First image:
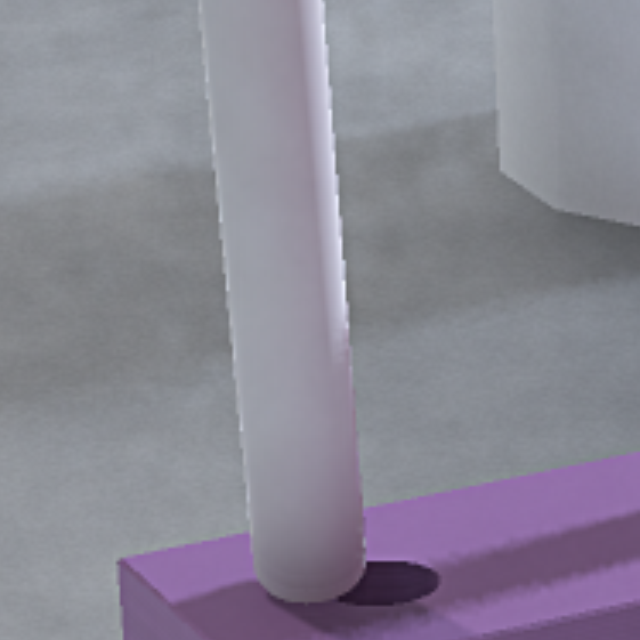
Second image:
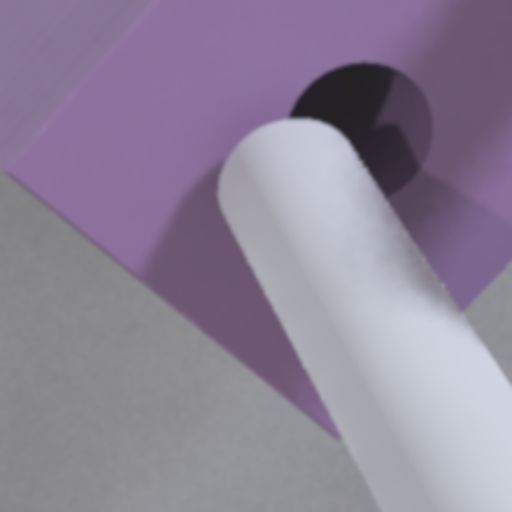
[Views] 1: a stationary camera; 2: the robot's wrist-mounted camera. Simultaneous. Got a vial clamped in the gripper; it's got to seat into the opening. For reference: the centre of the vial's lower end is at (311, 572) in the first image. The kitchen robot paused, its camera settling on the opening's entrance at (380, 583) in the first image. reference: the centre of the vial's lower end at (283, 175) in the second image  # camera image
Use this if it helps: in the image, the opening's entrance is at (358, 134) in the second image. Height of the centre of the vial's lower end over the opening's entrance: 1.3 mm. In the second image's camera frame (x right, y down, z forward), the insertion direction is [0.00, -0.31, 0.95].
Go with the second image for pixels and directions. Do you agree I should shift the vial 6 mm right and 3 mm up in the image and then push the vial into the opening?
No. Swing the vial's back end 6° left and 13° up in the image, pivoting on its tip. Then make that move, and guide it straight in.
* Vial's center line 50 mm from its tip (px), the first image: (269, 98)
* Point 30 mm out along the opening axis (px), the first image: (364, 270)
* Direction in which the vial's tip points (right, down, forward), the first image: [0.07, 0.75, 0.66]
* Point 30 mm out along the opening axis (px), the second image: (481, 262)
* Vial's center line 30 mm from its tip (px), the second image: (424, 410)
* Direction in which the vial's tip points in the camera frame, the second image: [-0.10, -0.52, 0.85]
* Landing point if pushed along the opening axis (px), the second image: (279, 170)
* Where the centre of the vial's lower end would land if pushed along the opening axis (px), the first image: (312, 585)

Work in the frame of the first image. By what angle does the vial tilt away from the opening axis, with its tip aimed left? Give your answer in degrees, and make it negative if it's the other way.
-1

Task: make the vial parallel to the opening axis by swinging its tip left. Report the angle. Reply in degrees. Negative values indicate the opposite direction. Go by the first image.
+1
